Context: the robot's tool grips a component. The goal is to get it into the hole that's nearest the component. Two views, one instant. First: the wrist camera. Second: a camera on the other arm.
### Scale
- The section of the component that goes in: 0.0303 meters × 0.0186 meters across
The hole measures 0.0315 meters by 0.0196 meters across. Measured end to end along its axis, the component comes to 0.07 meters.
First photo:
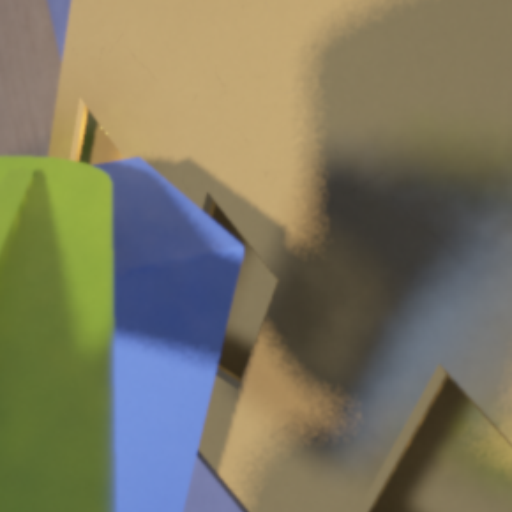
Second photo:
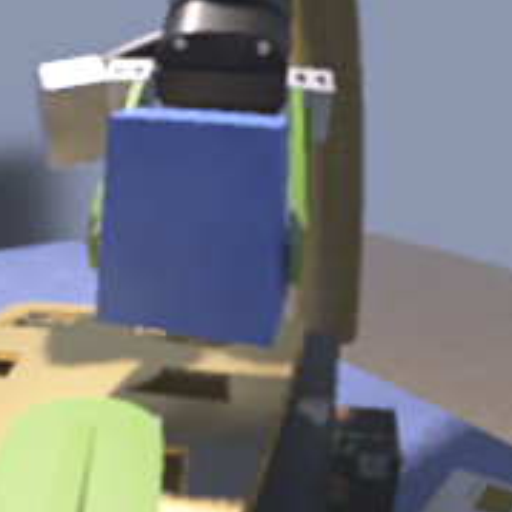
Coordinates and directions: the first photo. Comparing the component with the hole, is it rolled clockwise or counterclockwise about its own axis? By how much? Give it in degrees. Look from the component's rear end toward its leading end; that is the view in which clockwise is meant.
1 degree counterclockwise
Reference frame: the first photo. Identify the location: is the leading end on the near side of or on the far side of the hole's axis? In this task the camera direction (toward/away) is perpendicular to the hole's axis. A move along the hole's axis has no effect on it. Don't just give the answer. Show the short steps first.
The first photo: leading end at [200, 341], hole at [218, 302]
The second photo: leading end at [191, 338], hole at [185, 382]
Let g be the gap along the axis, d the offset away from the first photo's camera, and s the offset downward in the first photo
s ≈ 5.8 mm
In the first photo it looks 4.2 mm out along the axis: 0.77 g + 0.64 d - 0.02 s = 4.2
In the second photo it looks 14.0 mm out along the axis: 0.91 g - 0.36 d + 0.18 s = 14.0
Solving: g = 11.5 mm, d = -7.0 mm
So: near side
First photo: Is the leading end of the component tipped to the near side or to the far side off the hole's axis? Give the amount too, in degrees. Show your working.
If it were straight, the component would be seen about 53° from end-on
It's seen about 60° from end-on
Its rear end leans 60 - 53 = 7° to the far side, so its leading end points to the near side
So: 7 degrees to the near side
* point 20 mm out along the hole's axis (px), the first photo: [125, 320]
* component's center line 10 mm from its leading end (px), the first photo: [145, 354]
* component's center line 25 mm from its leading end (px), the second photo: [194, 264]
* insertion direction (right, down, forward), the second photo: [0.03, 0.93, 0.36]
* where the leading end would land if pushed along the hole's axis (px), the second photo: [191, 371]
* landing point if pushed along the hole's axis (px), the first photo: [252, 329]
